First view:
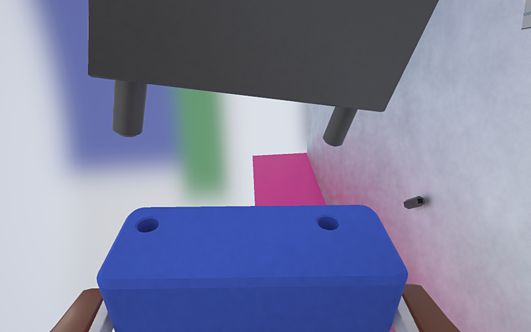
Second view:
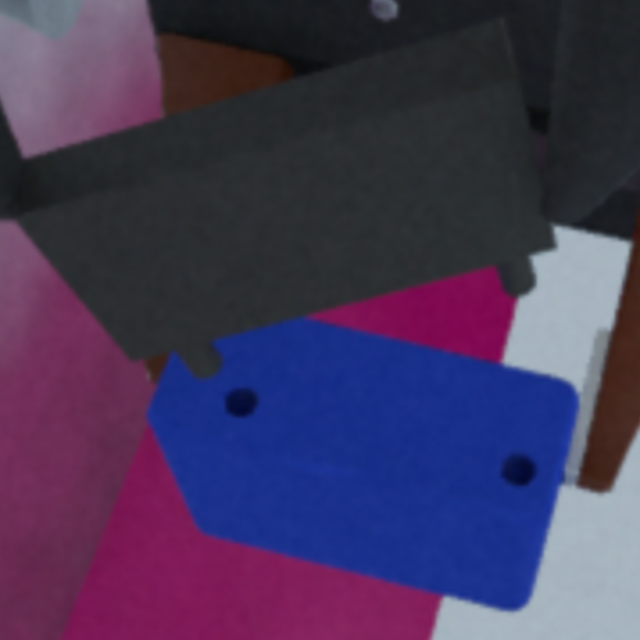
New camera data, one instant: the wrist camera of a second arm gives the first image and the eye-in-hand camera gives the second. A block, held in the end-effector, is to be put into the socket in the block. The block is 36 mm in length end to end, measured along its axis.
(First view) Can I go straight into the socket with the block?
No. Tilt the block's back end 15° left, pivoting on its leading end. Roll it 23° clockwise, as seen from its back end. Move the block 0.20 cm left and 0.29 cm to the far side. Then push it straight in.

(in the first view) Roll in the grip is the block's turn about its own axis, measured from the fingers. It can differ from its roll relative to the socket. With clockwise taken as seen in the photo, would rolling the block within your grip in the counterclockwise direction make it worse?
Yes

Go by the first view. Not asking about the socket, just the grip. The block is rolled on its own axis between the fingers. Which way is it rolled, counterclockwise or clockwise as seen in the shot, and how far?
Counterclockwise, 8°

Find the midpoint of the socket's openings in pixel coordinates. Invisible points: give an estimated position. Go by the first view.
[238, 223]

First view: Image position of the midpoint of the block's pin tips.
[245, 138]

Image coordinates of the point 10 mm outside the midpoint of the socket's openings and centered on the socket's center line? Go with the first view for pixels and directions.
[237, 187]

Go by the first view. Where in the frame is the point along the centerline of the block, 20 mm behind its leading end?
[276, 28]

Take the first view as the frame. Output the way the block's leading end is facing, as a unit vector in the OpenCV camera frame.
[-0.26, 0.84, 0.48]

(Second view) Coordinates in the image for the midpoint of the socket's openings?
[377, 434]

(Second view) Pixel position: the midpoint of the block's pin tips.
[361, 327]

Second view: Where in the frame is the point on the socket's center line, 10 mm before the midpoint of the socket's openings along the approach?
[375, 400]

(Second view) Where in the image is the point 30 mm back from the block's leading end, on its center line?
[277, 160]

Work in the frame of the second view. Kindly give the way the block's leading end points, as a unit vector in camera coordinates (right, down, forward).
[0.23, 0.49, 0.84]

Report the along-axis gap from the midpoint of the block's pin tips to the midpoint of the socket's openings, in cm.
2.29 cm

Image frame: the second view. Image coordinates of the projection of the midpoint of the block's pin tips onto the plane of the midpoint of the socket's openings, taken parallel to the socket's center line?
[369, 414]

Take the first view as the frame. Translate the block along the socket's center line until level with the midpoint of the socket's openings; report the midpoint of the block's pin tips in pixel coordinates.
[247, 231]

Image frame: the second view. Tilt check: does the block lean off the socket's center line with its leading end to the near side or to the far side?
Near side

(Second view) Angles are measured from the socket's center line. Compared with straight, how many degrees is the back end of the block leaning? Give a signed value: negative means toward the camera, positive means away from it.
+6°

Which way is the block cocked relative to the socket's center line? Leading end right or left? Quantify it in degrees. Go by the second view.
Right, 14°

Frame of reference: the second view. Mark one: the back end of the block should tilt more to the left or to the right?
right
